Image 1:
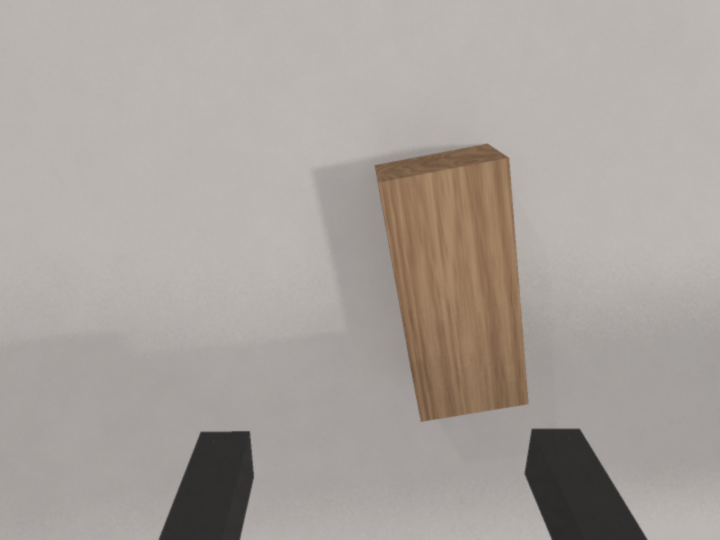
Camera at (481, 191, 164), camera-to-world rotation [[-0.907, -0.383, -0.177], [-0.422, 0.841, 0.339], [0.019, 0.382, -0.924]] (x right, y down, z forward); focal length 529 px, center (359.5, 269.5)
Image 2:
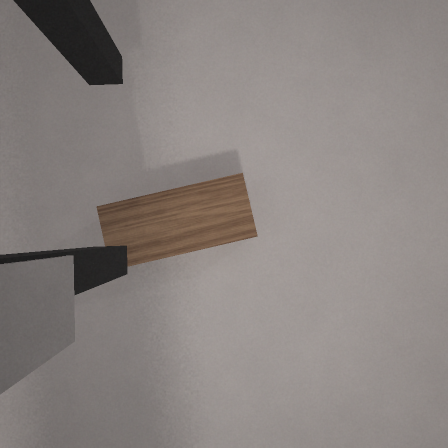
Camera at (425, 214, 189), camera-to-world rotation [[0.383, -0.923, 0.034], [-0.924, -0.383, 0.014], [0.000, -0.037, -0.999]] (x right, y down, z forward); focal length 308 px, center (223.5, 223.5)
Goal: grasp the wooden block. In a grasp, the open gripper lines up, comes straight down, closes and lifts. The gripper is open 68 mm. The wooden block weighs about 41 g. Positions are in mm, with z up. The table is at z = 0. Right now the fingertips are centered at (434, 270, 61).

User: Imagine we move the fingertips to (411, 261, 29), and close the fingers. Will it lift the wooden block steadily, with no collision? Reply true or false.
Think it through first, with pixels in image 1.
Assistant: Open fingertips: (354, 382) and (576, 380)
Their height above the table: 29 mm
Way in: clear.
Between the pads: nothing. They close 5 mm short of it.
Answer: false

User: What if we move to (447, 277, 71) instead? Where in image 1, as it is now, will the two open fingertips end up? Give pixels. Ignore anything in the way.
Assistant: (179, 488) and (476, 485)

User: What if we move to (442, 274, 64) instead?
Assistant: (214, 463) and (494, 461)

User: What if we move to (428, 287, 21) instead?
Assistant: (271, 410) and (477, 408)

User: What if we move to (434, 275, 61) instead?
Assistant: (244, 470) and (516, 467)

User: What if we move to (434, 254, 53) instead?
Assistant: (280, 385) and (550, 383)
